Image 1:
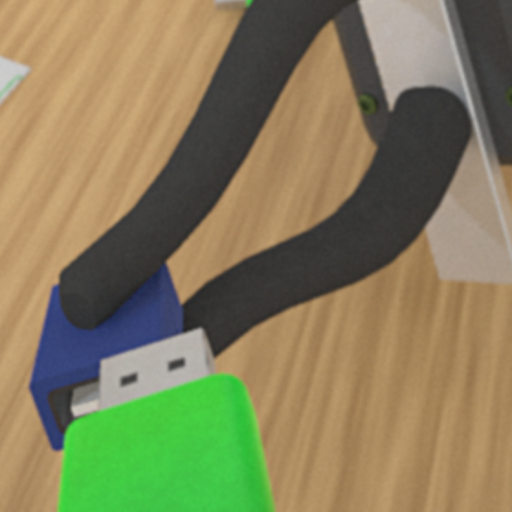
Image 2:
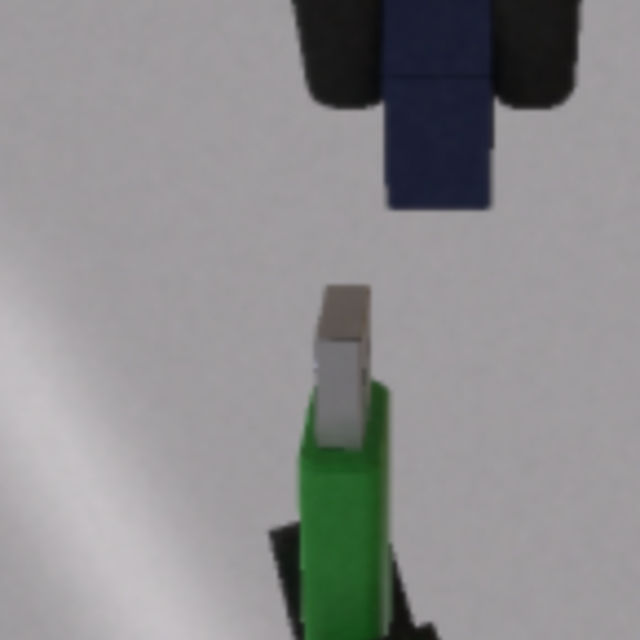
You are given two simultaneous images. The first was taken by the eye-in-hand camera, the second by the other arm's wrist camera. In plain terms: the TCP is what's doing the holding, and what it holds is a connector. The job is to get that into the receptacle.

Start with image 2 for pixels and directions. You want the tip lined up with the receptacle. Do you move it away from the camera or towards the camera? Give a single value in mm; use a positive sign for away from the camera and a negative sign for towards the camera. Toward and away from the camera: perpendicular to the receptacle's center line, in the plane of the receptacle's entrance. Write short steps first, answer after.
Image 2: tip at (343, 310), receptacle at (441, 171)
Image 1: tip at (157, 360), receptacle at (106, 399)
Let g be the gap along the axis, d the offset away from image 2's camera, and s the offset to the right in image 2
s ≈ -9.8 mm
In image 2 it looks 13.2 mm out along the axis: 0.91 g - 0.4 d - 0.01 s = 13.2
In image 1 it looks 5.2 mm across the axis (right is positive): -0.94 d + 0.34 s = 5.2
Solving: g = 10.4 mm, d = -9.1 mm
=> 9.1
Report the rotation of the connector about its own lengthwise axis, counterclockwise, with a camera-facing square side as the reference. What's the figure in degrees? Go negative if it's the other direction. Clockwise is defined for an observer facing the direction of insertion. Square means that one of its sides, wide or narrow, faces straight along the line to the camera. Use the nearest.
5
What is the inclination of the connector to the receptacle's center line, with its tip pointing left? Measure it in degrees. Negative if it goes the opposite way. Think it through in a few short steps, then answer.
Tip at (343, 310)
30 mm back along its center line: (348, 570)
If it were straight, that would be at (355, 562)
The difference has a component of 6.7 px left
At about 9.63 px/mm, that's 6.7 / 9.63 = 0.7 mm
Its back end leans asin(0.7 / 30) = 1° that way, so its tip points right
=> -1
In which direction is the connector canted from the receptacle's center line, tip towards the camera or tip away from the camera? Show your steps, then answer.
Tip at (343, 310)
30 mm back along its center line: (348, 570)
If it were straight, that would be at (355, 562)
The difference has a component of 8.1 px towards the camera
At about 5.72 px/mm, that's 8.1 / 5.72 = 1.4 mm
Its back end leans asin(1.4 / 30) = 3° that way, so its tip points away from the camera
=> away
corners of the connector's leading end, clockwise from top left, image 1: (100, 359), (202, 326), (215, 362), (112, 395)
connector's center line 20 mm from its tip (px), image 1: (163, 482)
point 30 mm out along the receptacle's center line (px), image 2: (445, 430)
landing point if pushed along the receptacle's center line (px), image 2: (339, 213)
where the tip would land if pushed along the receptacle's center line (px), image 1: (158, 311)
